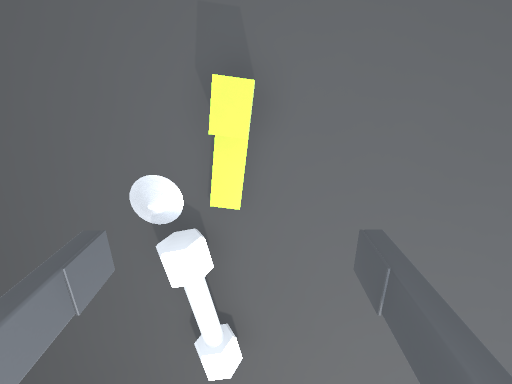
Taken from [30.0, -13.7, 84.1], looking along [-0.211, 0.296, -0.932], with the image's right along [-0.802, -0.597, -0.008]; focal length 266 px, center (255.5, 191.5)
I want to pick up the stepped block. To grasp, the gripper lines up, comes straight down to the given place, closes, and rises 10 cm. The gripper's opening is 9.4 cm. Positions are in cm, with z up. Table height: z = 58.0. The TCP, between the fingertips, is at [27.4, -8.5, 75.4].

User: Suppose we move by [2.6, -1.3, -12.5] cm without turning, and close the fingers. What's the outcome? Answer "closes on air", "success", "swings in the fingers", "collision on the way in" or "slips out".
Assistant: closes on air

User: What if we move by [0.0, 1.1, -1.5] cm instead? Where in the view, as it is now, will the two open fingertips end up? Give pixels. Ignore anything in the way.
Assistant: [116, 248] and [326, 247]

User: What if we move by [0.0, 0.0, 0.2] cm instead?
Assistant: [109, 253] and [358, 253]

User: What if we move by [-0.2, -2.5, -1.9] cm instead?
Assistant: [163, 186] and [385, 185]

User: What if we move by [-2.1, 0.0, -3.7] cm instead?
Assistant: [183, 230] and [361, 230]
